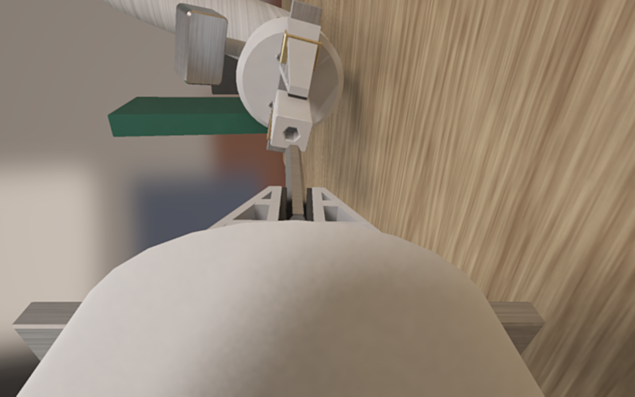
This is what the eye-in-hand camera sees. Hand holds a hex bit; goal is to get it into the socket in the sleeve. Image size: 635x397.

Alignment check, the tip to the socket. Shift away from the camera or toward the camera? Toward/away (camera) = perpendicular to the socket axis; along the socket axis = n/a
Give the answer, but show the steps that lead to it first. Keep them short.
Tip at (293, 150), socket at (291, 134)
Gap along the axis ≈ 20.0 mm
Pushed straight in, it lands at (292, 130)
Its miss has a component of 3.9 px toward the camera
Scale that way ≈ 1.77 px/mm
Offset = 3.9 / 1.77 = 2.2 mm
=> away
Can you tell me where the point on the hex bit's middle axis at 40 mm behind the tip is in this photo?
(296, 206)
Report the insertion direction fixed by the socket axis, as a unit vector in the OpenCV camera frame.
[-0.08, -0.63, 0.77]
